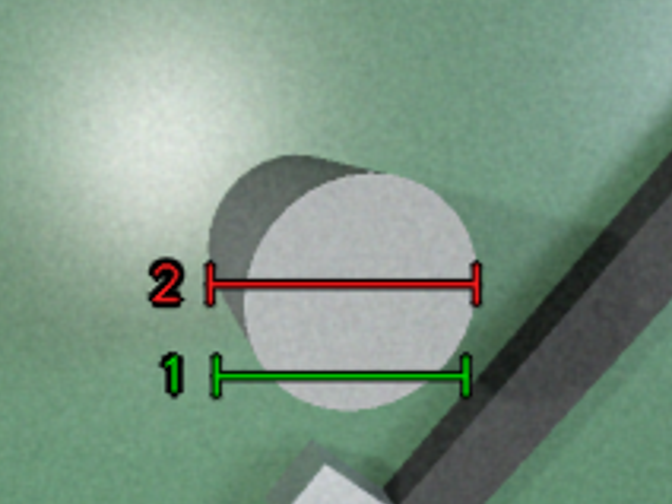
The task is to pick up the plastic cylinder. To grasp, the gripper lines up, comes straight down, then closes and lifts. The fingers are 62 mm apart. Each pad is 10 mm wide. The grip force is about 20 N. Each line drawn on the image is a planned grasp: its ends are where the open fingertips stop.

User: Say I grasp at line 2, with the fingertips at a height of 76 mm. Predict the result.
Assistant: It's held firmly, and lifts cleanly.
